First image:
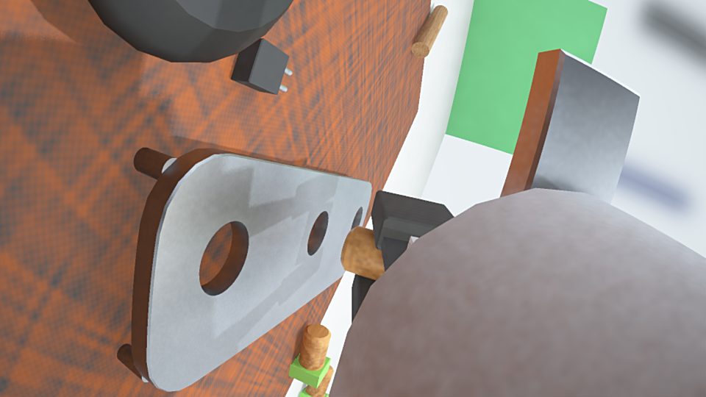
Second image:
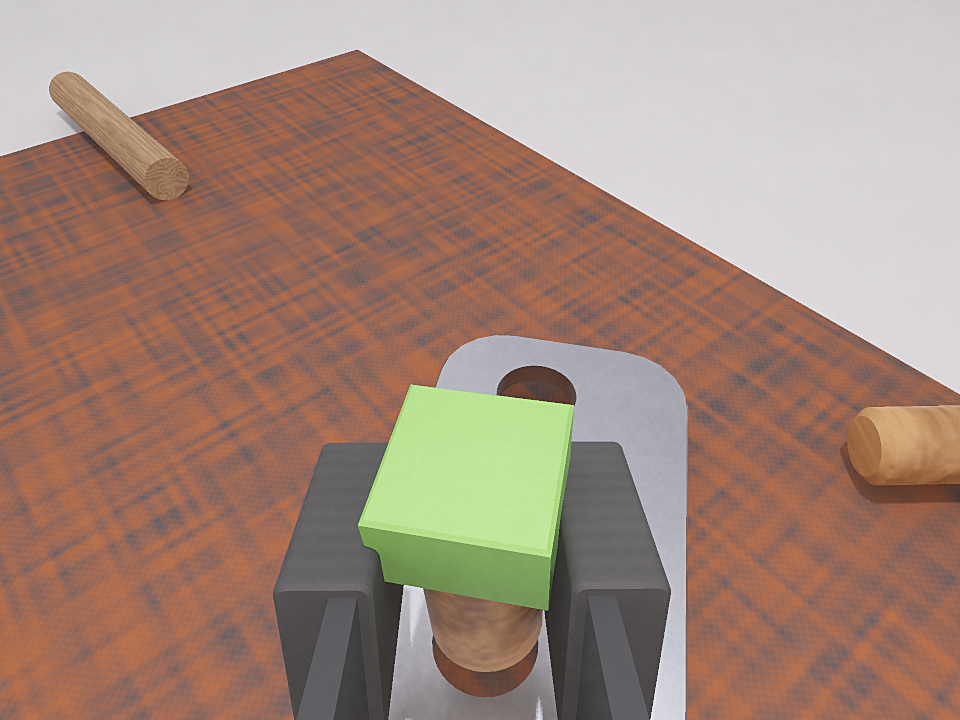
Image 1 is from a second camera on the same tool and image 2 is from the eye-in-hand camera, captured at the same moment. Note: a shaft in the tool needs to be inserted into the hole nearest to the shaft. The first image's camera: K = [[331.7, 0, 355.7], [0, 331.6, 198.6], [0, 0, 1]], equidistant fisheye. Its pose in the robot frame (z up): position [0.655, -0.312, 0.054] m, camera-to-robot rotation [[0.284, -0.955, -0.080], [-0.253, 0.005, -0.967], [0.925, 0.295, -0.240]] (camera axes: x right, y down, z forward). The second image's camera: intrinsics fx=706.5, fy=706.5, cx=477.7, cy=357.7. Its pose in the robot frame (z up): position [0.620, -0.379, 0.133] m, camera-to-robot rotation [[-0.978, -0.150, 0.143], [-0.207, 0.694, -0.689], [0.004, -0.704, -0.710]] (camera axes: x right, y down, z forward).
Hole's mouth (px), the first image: (318, 233)
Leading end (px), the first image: (347, 246)
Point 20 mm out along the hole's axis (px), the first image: (367, 251)
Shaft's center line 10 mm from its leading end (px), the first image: (373, 254)
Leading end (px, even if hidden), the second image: (486, 620)
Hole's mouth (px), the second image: (485, 641)
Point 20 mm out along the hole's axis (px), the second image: (486, 585)
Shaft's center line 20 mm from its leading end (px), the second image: (481, 554)
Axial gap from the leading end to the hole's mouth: 13 mm
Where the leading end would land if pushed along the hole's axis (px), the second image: (485, 654)
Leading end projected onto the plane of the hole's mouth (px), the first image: (316, 235)

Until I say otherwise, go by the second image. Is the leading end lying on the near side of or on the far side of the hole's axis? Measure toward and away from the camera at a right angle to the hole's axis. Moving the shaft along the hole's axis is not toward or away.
Near side

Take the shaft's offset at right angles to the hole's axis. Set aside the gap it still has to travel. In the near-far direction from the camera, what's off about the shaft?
It's too near the camera.

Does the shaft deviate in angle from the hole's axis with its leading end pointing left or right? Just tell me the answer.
Right

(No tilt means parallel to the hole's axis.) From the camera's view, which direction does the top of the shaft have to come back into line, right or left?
Right

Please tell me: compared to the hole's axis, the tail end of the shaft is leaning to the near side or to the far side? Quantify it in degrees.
0°

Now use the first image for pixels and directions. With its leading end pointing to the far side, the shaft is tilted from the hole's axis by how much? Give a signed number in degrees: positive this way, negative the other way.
+1
